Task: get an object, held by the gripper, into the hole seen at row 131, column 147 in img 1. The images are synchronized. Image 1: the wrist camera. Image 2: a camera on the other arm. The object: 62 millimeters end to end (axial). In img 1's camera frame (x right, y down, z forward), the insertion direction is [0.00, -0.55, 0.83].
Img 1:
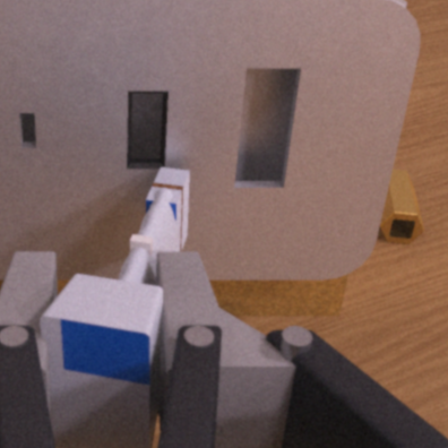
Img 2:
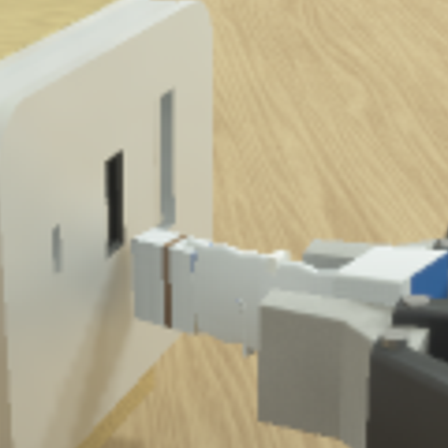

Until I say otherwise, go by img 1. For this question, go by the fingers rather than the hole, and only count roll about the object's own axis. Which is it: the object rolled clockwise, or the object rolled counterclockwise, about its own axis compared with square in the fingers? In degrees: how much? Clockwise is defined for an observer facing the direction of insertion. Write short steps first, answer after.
Across its tip, its midline runs from (161, 198) to (188, 201)
Square in the fingers, that would run from (161, 198) to (188, 202)
So it's rolled about 1° counterclockwise
Answer: 1° counterclockwise

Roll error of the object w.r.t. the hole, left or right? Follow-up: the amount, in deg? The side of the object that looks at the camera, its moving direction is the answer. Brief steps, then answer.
Across its tip, its midline runs from (161, 198) to (188, 201)
Matched to the hole, that would run from (161, 198) to (188, 202)
So it's rolled about 1° left
Answer: 1° left

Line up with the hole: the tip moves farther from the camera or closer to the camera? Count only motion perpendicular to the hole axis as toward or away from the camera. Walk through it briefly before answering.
Img 1: tip at (175, 200), hole at (147, 131)
Img 2: tip at (142, 273), hole at (114, 204)
Let g be the gap along the axis, d the offset away from img 1's camera, and s the offset to the right in img 1
s ≈ 4.5 mm
In img 1 it looks 16.0 mm out along the axis: 0.47 g + 0.88 d - 0.02 s = 16.0
In img 2 it looks 6.9 mm out along the axis: 0.93 g + 0.18 d + 0.33 s = 6.9
Solving: g = 2.5 mm, d = 16.9 mm
Answer: closer

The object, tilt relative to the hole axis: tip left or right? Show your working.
Tip at (175, 200)
50 mm back along its center line: (116, 345)
If it were straight, that would be at (195, 356)
The difference has a component of 77.5 px left
At about 5.72 px/mm, that's 77.5 / 5.72 = 13.5 mm
Its back end leans asin(13.5 / 50) = 16° that way, so its tip points right
Answer: right

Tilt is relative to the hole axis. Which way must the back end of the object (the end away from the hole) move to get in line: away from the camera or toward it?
Away from the camera

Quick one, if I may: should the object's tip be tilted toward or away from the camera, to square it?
Toward

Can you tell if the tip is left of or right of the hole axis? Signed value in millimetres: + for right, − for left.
4.5
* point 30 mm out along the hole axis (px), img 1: (153, 207)
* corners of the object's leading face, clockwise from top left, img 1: (162, 167), (189, 170), (187, 231), (161, 227)
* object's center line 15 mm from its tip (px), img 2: (204, 289)
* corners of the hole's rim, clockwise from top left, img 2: (106, 165), (120, 155), (122, 241), (108, 252)
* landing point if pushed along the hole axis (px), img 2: (129, 271)
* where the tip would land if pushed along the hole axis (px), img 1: (174, 193)

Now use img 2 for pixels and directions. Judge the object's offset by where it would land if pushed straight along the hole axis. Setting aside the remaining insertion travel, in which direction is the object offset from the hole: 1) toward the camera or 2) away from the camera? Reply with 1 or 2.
2
